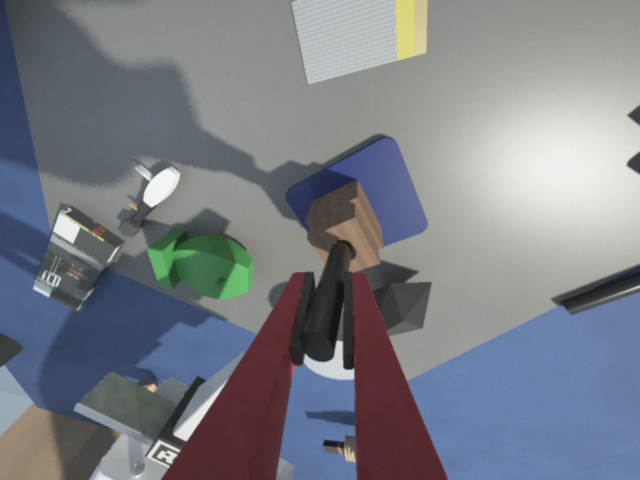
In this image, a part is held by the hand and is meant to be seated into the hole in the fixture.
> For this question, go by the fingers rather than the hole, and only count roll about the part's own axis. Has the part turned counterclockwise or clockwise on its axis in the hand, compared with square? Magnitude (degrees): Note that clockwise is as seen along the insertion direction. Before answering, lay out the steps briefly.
Across its tip, its midline runs from [332, 255] to [349, 250]
Square in the fingers, that would run from [331, 252] to [350, 253]
So it's rolled about 19° counterclockwise
Final answer: 19 degrees counterclockwise
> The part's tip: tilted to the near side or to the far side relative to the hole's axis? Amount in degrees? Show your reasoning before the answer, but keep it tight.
If it were straight, the part would be seen about 38° from end-on
It's seen about 30° from end-on
Its rear end leans 38 - 30 = 8° to the near side, so its tip points to the far side
Final answer: 8 degrees to the far side
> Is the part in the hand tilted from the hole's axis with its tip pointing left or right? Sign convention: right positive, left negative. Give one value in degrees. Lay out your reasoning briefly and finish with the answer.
Tip at [340, 252]
30 mm back along its center line: [327, 305]
If it were straight, that would be at [334, 317]
The difference has a component of 8.3 px left
At about 3.63 px/mm, that's 8.3 / 3.63 = 2.3 mm
Its rear end leans asin(2.3 / 30) = 4° that way, so its tip points right
Final answer: 4
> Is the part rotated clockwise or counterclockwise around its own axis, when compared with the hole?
Clockwise
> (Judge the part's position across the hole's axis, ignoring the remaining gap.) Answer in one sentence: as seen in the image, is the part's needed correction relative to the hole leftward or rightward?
Its needed correction is rightward.
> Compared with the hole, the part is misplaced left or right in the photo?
Left
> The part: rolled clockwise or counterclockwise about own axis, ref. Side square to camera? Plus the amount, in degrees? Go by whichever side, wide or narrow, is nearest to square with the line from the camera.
33 degrees counterclockwise
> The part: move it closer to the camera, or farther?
Farther
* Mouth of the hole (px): [343, 251]
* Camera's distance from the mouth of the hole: 9.4 cm
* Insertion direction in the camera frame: [0.13, -0.56, 0.82]
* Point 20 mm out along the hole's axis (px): [340, 287]
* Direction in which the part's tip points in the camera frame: [0.20, -0.43, 0.88]
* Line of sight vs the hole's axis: 37 degrees
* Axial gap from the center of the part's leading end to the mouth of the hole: 3.8 mm
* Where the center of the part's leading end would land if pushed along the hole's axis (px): [341, 247]
